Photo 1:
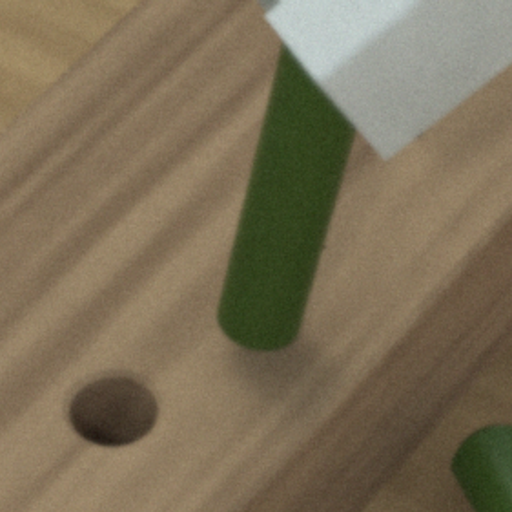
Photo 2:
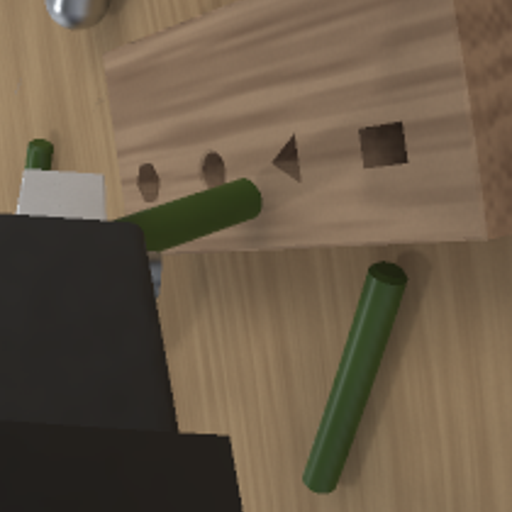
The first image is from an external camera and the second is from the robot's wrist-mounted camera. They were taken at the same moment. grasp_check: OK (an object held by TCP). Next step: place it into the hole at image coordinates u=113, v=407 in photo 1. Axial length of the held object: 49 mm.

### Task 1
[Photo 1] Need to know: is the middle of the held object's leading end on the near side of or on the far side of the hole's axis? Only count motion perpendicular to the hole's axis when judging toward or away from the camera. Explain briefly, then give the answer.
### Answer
Photo 1: tip at (256, 326), hole at (113, 407)
Photo 2: tip at (250, 197), hole at (212, 172)
Let g be the gap along the axis, d the offset away from photo 1's camera, and s the offset to the right in photo 1
s ≈ 12.1 mm
In photo 1 it looks 5.9 mm out along the axis: 0.63 g + 0.77 d - 0.03 s = 5.9
In photo 2 it looks -6.0 mm out along the axis: 0.82 g - 0.44 d - 0.37 s = -6.0
Solving: g = 1.7 mm, d = 6.7 mm
Answer: far side
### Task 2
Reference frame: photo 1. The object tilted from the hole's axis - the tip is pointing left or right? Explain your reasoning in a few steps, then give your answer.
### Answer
Tip at (256, 326)
20 mm back along its center line: (301, 155)
If it were straight, that would be at (256, 155)
The difference has a component of 45.1 px right
At about 13.02 px/mm, that's 45.1 / 13.02 = 3.5 mm
Its tail end leans asin(3.5 / 20) = 10° that way, so its tip points left
Answer: left
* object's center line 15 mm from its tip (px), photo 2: (185, 219)
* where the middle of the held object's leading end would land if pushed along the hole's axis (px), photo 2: (258, 196)
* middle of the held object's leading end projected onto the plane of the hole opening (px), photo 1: (256, 339)
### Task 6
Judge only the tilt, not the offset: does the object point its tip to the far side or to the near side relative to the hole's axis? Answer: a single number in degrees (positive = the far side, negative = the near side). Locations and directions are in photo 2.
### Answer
6
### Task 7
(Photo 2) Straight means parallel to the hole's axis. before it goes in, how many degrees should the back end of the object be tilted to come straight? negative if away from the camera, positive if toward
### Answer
-6°
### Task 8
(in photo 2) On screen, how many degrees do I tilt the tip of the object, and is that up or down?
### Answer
8°, down
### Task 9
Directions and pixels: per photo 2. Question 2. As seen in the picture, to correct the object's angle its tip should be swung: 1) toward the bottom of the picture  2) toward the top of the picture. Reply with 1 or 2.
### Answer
1
